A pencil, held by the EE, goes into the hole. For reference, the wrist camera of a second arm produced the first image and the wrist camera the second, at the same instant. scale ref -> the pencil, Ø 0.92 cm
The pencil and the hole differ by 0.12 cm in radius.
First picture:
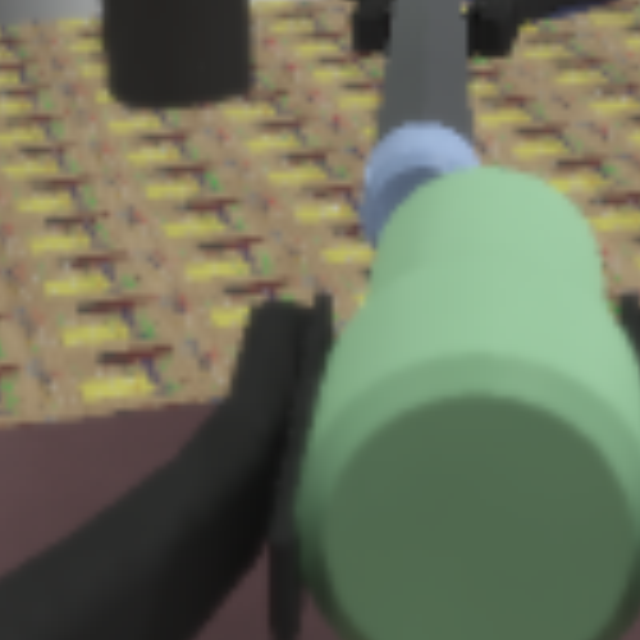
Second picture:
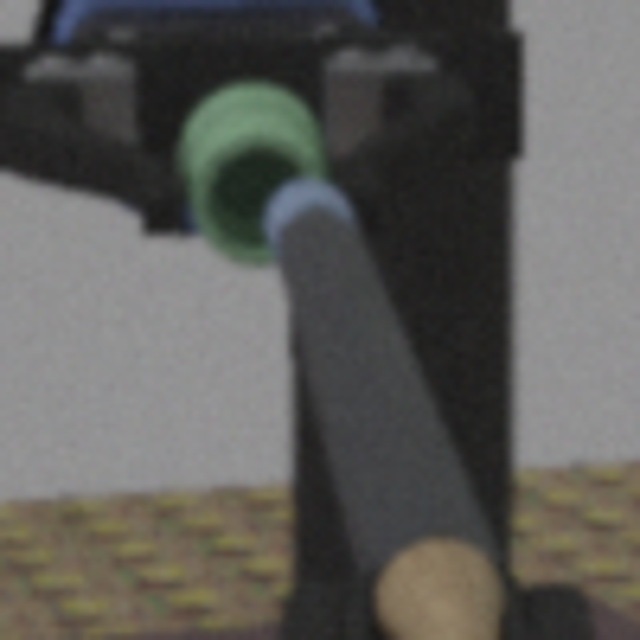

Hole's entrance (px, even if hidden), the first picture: (487, 278)
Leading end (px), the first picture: (422, 215)
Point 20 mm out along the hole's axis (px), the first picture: (489, 200)
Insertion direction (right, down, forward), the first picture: [-0.05, 0.23, -0.97]
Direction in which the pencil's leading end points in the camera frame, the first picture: [-0.02, 0.17, -0.98]
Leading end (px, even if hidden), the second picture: (308, 220)
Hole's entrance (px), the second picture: (260, 201)
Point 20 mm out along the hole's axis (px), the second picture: (264, 228)
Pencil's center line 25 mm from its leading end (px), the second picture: (326, 272)
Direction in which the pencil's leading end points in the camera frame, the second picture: [-0.07, -0.27, 0.96]
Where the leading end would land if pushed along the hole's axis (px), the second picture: (302, 200)
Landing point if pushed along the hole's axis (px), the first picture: (413, 277)

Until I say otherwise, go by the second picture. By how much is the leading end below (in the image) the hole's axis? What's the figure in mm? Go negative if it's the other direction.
-0.1

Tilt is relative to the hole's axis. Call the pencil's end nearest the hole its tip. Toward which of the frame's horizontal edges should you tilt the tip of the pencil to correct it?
Toward the bottom edge

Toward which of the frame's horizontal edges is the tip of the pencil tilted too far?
Toward the top edge

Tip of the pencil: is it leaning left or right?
Left.
